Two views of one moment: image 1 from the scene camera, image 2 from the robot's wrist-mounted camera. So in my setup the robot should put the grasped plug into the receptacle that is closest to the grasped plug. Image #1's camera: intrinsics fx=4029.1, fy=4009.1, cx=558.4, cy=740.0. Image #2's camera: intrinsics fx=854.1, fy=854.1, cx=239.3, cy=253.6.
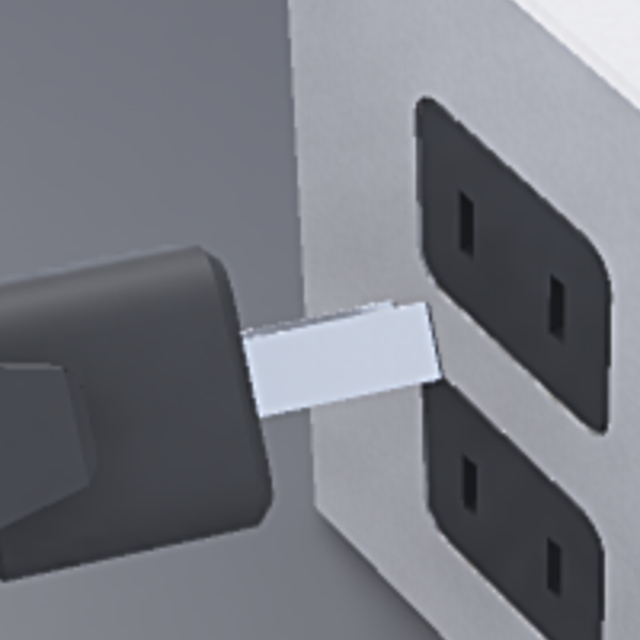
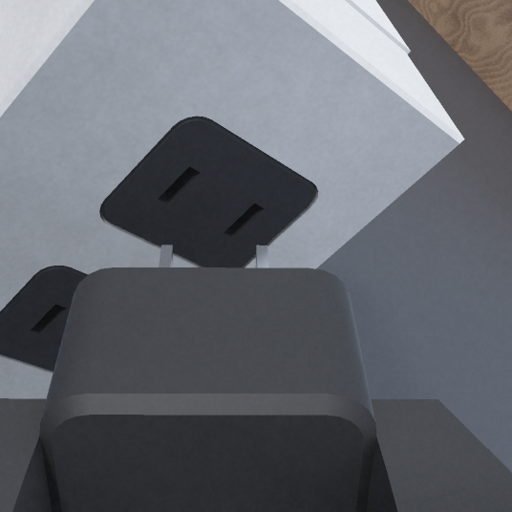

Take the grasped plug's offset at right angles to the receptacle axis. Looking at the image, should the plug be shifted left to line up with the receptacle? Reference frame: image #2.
No
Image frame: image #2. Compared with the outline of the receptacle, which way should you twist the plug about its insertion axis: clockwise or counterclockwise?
Twist it clockwise.
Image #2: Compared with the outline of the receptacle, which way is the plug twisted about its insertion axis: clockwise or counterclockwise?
It's twisted counterclockwise.
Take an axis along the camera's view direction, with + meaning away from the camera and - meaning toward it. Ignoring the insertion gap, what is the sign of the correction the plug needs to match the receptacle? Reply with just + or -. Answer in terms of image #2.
-
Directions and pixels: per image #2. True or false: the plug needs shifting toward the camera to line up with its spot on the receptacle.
True
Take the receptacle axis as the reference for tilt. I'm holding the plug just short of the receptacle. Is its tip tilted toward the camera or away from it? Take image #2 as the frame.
Away from the camera.
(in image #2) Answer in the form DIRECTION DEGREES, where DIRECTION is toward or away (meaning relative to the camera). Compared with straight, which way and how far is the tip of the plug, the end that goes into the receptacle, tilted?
away 16
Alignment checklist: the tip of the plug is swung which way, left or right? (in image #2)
right
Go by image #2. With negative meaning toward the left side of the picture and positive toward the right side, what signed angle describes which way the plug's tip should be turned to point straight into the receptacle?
-10°
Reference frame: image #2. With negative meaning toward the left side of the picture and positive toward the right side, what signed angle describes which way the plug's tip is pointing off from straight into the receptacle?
+10°
